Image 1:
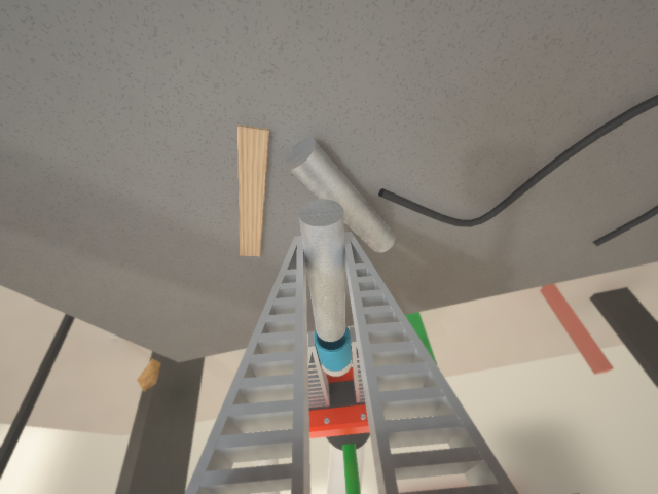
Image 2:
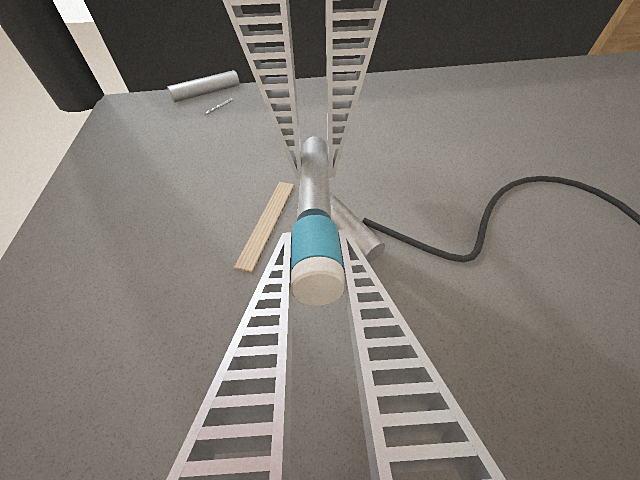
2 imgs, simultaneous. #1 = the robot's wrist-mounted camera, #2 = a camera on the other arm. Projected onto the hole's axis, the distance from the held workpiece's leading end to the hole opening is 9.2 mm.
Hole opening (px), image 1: (331, 335)
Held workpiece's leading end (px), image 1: (330, 327)
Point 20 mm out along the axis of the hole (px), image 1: (329, 319)
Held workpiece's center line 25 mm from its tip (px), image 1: (328, 306)
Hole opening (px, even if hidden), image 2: (314, 232)
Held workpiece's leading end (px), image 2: (314, 222)
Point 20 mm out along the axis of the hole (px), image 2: (313, 210)
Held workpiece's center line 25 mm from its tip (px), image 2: (314, 198)
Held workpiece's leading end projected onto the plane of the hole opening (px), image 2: (314, 232)
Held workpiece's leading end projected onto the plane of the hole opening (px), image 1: (331, 334)
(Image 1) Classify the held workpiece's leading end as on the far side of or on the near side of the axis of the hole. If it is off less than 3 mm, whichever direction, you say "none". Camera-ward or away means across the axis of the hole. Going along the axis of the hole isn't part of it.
none
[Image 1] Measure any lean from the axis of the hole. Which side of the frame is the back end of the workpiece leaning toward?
Right
